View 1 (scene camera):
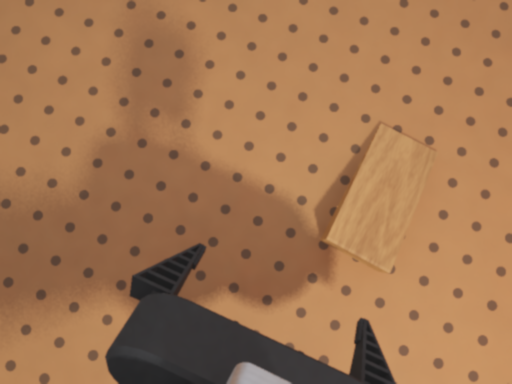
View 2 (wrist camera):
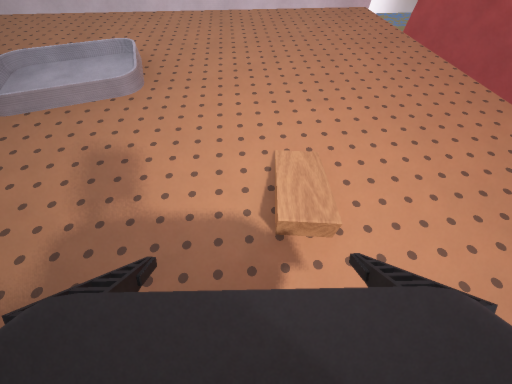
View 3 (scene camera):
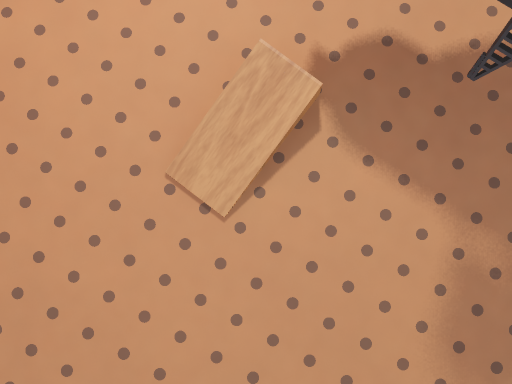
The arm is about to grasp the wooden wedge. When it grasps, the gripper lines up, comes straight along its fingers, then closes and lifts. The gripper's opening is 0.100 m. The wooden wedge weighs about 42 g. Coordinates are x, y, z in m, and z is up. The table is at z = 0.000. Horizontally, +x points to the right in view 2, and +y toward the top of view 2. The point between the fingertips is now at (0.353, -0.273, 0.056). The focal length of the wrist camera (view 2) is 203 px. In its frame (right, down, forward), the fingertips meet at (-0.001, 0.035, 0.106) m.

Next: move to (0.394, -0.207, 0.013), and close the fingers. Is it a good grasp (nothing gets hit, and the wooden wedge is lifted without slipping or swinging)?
Yes.

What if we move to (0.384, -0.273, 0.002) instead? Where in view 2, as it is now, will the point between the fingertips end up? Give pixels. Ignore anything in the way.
(296, 282)

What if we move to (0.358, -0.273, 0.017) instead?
(262, 277)

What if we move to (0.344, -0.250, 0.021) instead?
(241, 243)

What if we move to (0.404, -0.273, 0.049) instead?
(346, 263)

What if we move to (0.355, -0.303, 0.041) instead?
(258, 332)

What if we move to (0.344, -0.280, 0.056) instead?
(235, 275)

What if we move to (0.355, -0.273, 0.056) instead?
(259, 259)

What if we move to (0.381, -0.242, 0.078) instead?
(308, 187)
